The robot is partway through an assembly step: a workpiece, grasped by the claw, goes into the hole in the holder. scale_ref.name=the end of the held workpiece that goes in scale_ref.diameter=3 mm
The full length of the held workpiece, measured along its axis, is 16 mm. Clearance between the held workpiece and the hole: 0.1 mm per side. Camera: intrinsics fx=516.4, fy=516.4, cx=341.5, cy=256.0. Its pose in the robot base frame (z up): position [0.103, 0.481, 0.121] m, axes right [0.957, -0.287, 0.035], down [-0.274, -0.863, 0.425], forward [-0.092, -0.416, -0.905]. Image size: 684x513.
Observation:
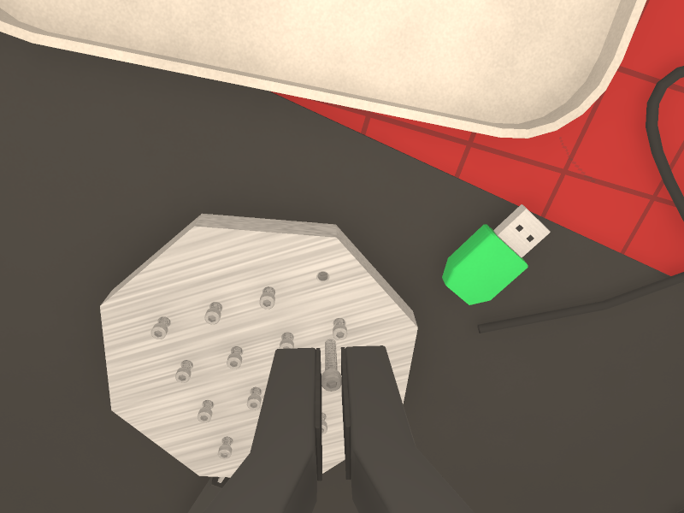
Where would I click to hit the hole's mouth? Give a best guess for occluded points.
(322, 277)
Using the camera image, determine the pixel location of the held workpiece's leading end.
(330, 343)
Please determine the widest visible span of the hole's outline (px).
10
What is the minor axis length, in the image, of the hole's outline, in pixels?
9
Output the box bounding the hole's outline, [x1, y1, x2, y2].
[317, 272, 328, 281]
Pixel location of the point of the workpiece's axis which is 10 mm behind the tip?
(331, 367)
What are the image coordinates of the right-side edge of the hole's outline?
(328, 276)
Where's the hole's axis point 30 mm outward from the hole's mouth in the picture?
(323, 330)
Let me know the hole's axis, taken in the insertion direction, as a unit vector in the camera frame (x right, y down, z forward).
[-0.04, -0.42, 0.90]
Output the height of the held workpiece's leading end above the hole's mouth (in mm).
33
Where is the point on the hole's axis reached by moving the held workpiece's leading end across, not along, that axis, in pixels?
(323, 335)
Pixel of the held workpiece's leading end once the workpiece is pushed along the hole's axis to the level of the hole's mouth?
(328, 283)
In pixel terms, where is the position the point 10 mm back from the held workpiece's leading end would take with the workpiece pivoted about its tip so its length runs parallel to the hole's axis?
(331, 367)
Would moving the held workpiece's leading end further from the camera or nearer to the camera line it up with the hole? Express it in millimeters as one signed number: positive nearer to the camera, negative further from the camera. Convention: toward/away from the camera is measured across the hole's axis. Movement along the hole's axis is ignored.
+2
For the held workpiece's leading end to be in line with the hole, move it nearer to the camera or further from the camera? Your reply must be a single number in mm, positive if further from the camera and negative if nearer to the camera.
-2
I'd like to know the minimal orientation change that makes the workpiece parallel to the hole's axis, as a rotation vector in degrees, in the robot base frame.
[0, 0, 0]
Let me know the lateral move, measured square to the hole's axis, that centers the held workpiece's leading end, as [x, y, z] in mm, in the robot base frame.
[-1.1, 2.7, 0.0]
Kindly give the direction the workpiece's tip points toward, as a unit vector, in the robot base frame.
[0.00, 0.00, -1.00]
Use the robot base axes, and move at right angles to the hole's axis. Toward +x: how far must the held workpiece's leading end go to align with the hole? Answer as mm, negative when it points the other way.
-1
